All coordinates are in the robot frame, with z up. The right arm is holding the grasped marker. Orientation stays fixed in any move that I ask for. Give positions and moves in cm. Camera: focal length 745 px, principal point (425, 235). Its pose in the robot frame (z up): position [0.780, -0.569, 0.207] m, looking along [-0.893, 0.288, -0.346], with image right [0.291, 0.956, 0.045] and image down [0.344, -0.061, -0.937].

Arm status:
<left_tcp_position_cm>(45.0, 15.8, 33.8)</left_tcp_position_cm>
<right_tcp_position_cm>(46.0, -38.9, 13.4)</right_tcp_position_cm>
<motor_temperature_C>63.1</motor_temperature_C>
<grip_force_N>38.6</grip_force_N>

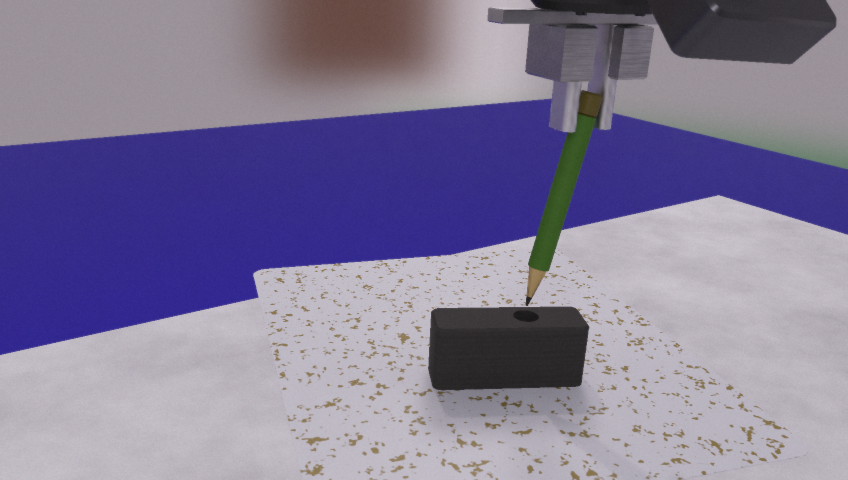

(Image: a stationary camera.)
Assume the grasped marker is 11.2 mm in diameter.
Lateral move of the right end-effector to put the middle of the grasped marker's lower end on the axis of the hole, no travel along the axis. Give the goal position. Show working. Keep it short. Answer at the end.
Now at (46.0, -38.9, 13.4)
Move by (-0.4, 0.2, 0.0)
x: 46.0 - 0.4 = 45.6
y: -38.9 + 0.2 = -38.7
z: 13.4 + 0.0 = 13.4
Answer: (45.6, -38.7, 13.4)
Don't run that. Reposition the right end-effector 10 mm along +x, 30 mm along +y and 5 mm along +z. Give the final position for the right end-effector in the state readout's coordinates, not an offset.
(47.0, -35.9, 13.9)
